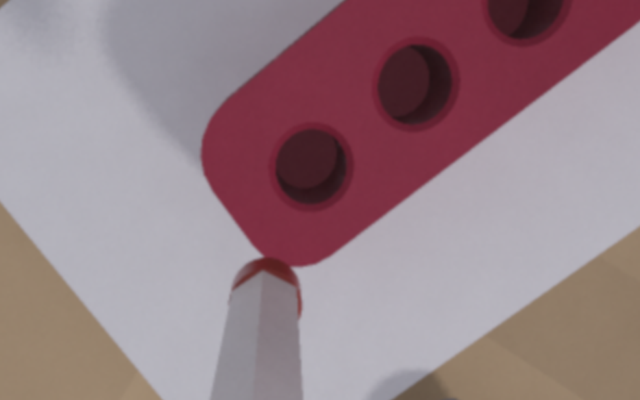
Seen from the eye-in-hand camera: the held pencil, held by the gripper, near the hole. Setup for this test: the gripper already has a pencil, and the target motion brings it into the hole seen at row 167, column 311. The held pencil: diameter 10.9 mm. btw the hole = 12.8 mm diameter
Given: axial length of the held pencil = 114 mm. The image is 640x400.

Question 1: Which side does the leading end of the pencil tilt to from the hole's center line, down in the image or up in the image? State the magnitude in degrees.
0°
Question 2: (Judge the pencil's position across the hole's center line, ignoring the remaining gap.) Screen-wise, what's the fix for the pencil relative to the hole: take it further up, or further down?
Take it further up on the screen.
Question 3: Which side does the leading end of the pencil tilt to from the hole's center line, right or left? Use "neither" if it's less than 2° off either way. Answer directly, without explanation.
neither
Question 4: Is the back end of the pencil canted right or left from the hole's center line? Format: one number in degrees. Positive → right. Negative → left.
-1
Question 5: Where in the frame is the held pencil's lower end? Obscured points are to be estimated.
(266,291)
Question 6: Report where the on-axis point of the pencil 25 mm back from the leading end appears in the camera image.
(263,331)
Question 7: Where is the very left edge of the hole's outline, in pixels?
(275,167)
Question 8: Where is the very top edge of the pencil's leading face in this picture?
(266,262)
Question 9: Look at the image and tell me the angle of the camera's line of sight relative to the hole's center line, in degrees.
6
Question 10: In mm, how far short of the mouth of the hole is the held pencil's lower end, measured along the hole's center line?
Hard to tell when looking along the axis: about 16 to 37 mm. A look from the side would settle it.
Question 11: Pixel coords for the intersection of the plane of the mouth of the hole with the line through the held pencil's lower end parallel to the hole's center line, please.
(264,255)
